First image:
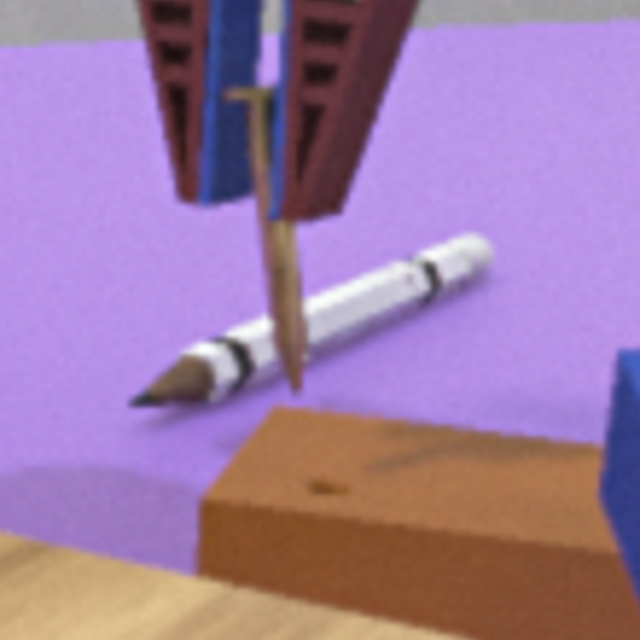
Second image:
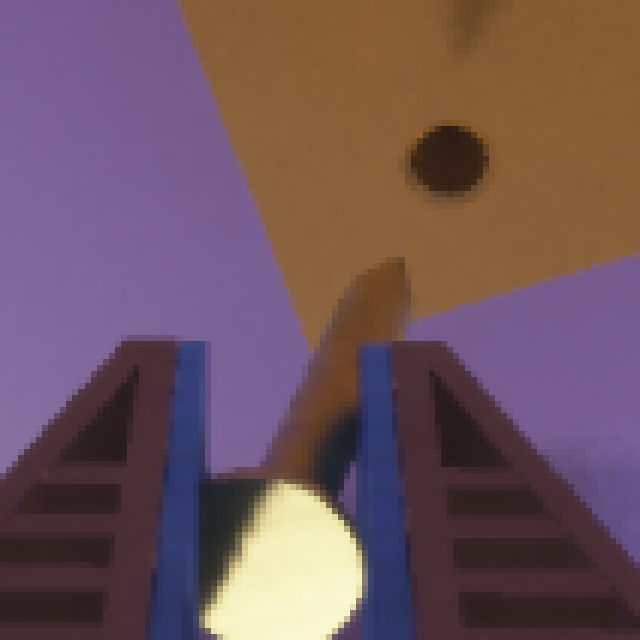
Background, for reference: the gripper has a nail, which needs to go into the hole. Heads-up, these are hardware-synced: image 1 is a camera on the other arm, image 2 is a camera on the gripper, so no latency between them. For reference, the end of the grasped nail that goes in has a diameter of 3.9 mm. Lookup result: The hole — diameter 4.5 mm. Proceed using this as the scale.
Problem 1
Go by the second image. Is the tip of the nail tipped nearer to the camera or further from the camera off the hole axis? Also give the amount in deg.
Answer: 2° further

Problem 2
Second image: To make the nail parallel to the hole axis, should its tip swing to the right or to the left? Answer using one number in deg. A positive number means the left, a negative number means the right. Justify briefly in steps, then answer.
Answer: Tip at x=397, y=260
30 mm back along its center line: x=275, y=535
If it were straight, that would be at x=426, y=545
The difference has a component of 148.4 px to the left
At about 23.06 px/mm, that's 148.4 / 23.06 = 6.4 mm
Its tail end leans asin(6.4 / 30) = 12° that way, so its tip points to the right
=> 12

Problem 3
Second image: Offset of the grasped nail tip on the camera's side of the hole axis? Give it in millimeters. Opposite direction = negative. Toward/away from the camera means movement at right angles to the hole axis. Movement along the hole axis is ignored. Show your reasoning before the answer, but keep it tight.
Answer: The second image: tip at x=397, y=260, hole at x=450, y=164
The first image: tip at x=296, y=397, hole at x=327, y=486
Let g be the gap along the axis, d the offset away from the second image's camera, and s the offset to the right in the second image
s ≈ -3.6 mm
In the second image it looks 4.8 mm out along the axis: 0.38 g + 0.92 d + 0.03 s = 4.8
In the first image it looks 9.0 mm out along the axis: 0.95 g - 0.29 d - 0.1 s = 9.0
Solving: g = 9.5 mm, d = 1.4 mm
=> -1.4
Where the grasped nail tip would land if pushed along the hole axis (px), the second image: x=391, y=194
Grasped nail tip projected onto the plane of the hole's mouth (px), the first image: x=290, y=484

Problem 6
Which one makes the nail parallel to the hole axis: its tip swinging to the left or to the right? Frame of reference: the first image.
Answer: Left
